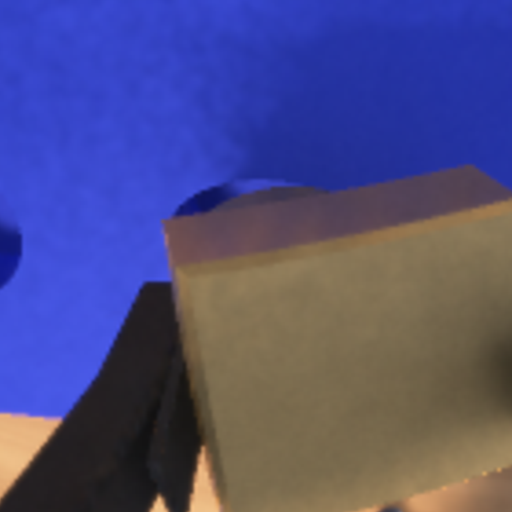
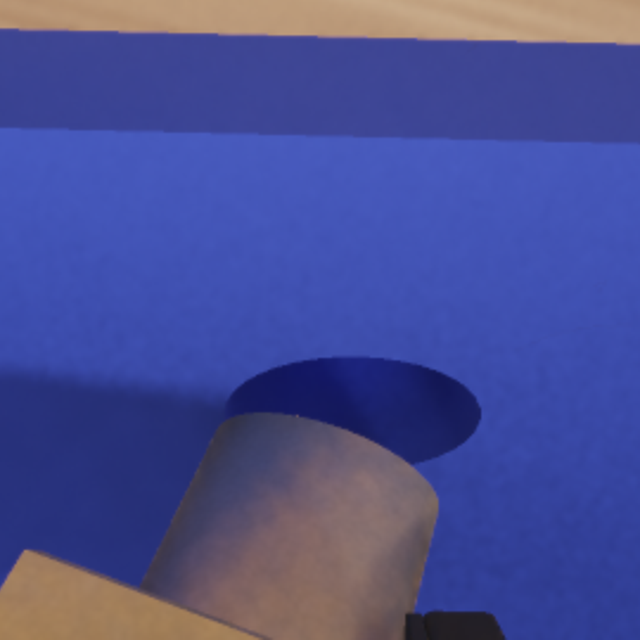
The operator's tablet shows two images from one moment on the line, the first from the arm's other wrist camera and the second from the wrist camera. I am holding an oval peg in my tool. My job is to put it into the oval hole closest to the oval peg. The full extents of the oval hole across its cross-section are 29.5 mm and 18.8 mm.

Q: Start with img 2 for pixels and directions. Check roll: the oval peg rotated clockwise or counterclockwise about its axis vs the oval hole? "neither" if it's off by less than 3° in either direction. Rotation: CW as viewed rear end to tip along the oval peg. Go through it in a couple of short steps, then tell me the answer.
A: Across its tip, its midline runs from (216, 437) to (436, 508)
Matched to the oval hole, that would run from (216, 437) to (436, 508)
So it's rolled about 0°
So: neither

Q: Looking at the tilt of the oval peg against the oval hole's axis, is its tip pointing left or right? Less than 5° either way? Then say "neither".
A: Right

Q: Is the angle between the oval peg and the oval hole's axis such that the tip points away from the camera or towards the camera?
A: Away

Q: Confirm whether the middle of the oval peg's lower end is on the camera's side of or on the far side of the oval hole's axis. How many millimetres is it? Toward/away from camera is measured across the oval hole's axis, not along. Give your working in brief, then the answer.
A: Img 2: tip at (323, 471), oval hole at (352, 415)
Img 1: tip at (274, 233), oval hole at (258, 234)
Let g be the gap along the axis, d the offset away from img 2's camera, and s the offset to the right in img 2
s ≈ -3.9 mm
In img 2 it looks 5.6 mm out along the axis: 0.75 g + 0.66 d + 0.01 s = 5.6
In img 1 it looks -1.0 mm out along the axis: 0.42 g - 0.76 d + 0.5 s = -1.0
Solving: g = 5.8 mm, d = 2.0 mm
So: 2.0 mm to the far side

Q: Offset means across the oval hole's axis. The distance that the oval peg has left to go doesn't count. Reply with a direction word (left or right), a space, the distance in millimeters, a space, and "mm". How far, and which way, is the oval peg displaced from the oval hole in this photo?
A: left 3.9 mm

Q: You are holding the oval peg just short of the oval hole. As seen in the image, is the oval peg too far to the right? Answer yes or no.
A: No
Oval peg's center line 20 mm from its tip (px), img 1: (309, 288)
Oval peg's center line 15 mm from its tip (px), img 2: (281, 585)
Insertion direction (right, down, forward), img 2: [0.02, -0.51, 0.86]
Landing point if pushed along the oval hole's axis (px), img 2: (319, 430)
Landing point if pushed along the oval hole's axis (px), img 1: (279, 218)

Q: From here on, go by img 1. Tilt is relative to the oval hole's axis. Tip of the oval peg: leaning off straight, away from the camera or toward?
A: Away

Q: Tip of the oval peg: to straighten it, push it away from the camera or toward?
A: Toward
